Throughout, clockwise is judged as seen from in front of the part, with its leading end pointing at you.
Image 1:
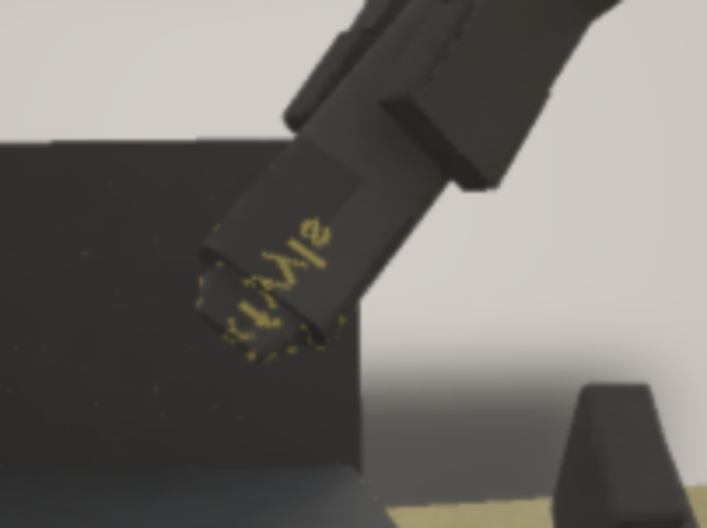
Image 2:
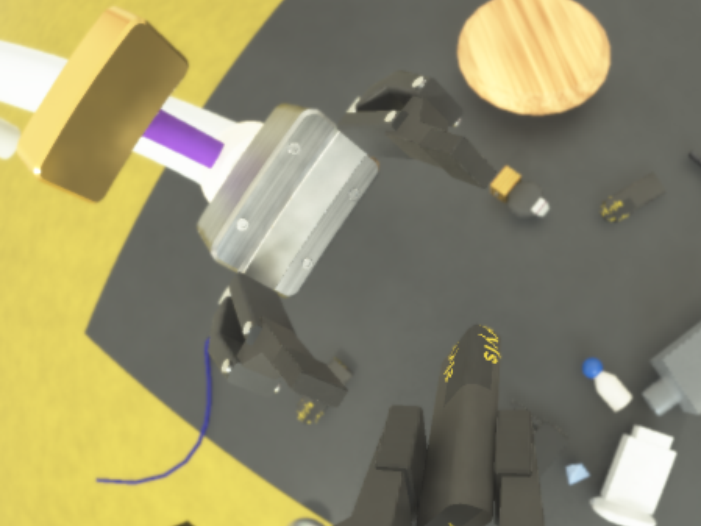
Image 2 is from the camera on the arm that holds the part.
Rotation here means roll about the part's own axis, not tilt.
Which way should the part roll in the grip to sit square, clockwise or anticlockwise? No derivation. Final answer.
Clockwise
